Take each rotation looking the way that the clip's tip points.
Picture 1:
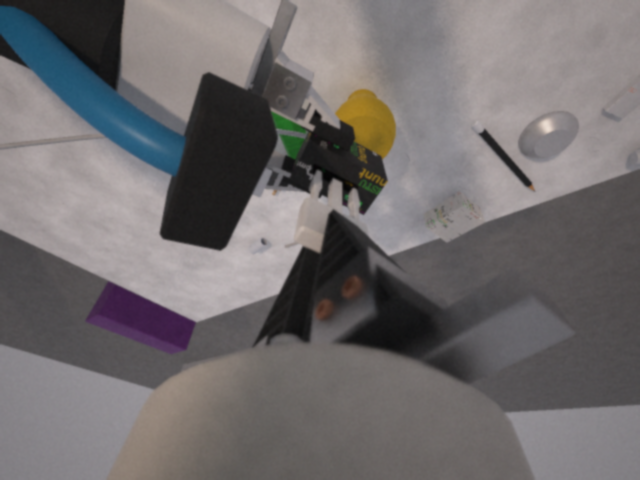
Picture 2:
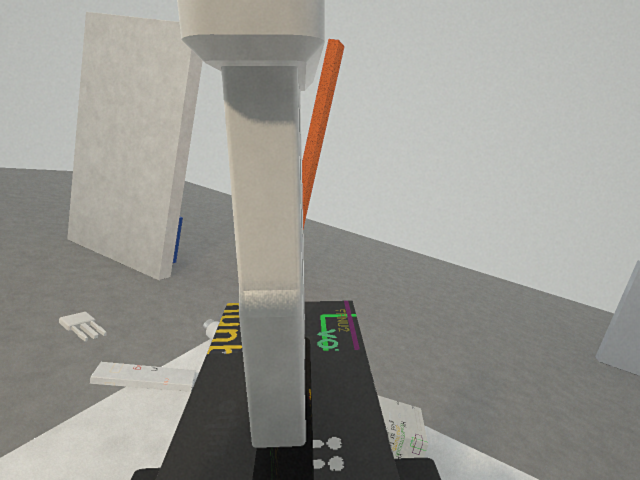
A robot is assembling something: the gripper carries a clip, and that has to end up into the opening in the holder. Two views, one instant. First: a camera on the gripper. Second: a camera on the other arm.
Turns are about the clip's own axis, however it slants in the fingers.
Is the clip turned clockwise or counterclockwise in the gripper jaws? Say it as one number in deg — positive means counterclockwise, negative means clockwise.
+11
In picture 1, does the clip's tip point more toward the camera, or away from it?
Away
